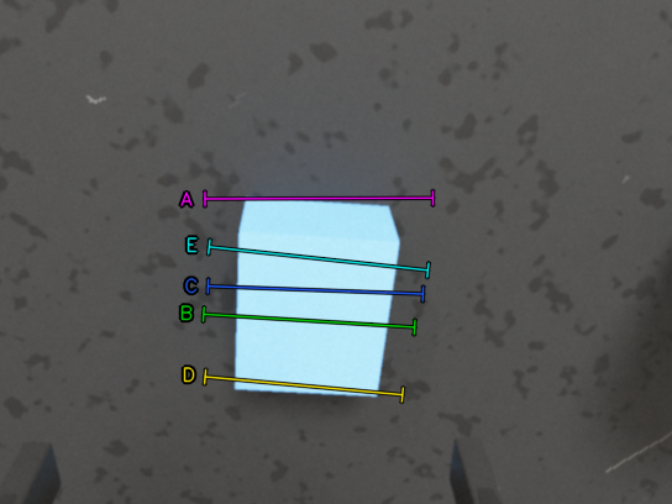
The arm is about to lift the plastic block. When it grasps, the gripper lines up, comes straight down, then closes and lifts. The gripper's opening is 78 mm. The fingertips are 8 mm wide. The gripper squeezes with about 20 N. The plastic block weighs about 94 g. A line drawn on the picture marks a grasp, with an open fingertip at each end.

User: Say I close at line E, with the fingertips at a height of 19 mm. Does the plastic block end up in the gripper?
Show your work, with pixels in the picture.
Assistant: Open fingertips: (209, 246) and (427, 270)
Way in: clear.
The fingers overlap it by 13 mm from their tips.
Width at the pads: 52 mm
Once gripped, the pads press on it head-on.
Weight: about 94 g
Center of mass: (312, 297), 18 mm horizontally from the middle of where it's gripped
The pads can hold that.
Answer: Yes
